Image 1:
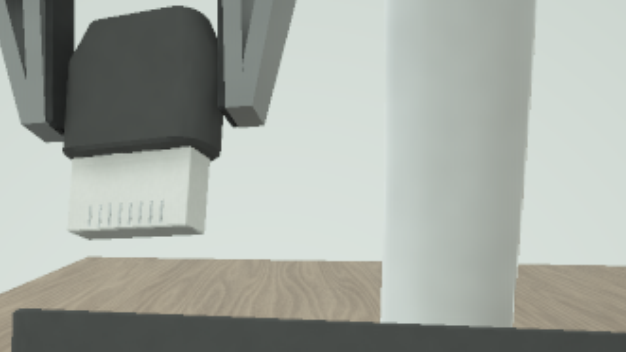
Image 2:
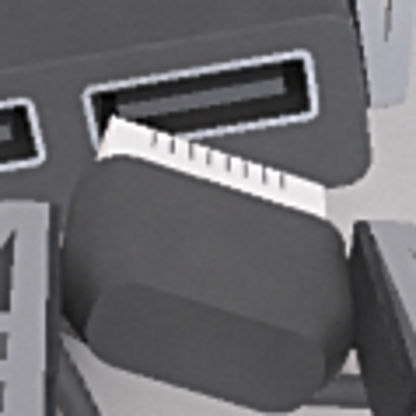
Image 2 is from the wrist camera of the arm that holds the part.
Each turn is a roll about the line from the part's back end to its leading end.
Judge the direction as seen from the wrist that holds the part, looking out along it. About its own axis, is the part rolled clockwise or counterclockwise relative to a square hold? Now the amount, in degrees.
14° clockwise
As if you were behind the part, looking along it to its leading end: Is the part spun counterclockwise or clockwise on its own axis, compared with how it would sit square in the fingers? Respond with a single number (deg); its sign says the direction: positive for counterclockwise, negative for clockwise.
-14
